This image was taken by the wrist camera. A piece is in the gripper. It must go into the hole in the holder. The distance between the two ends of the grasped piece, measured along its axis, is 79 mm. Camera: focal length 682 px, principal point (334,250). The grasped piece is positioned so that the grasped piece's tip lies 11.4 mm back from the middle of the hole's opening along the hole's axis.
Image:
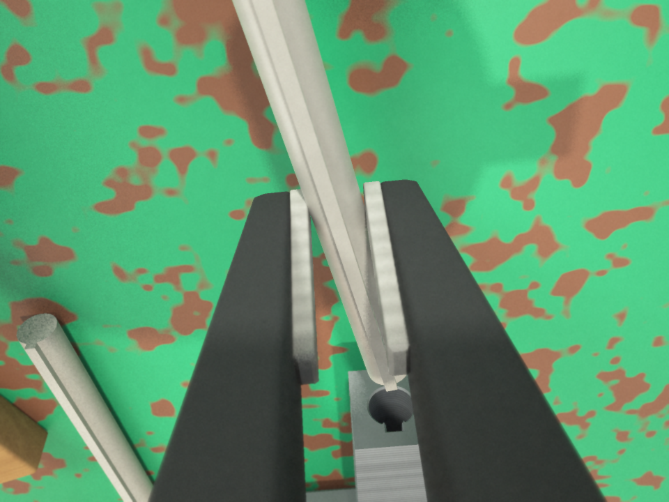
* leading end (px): (388,367)
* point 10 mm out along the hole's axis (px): (391,369)
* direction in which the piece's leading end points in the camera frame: [0.24, 0.70, 0.67]
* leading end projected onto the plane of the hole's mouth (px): (388,408)
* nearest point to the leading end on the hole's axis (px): (391,364)

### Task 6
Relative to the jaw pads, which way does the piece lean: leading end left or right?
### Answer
right

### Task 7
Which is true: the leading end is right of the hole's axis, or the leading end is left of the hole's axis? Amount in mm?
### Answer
left, 0.5 mm

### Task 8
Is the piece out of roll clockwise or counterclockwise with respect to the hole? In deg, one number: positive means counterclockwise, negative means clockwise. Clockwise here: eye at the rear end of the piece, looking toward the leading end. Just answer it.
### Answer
0

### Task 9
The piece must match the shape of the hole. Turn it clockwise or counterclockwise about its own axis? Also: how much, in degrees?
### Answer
0°

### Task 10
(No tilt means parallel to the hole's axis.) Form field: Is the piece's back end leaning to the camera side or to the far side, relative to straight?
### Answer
The back end leans 2° to the camera side.

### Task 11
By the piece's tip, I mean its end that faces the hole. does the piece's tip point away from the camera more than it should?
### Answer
yes
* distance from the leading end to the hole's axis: 0.8 mm
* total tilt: 11°
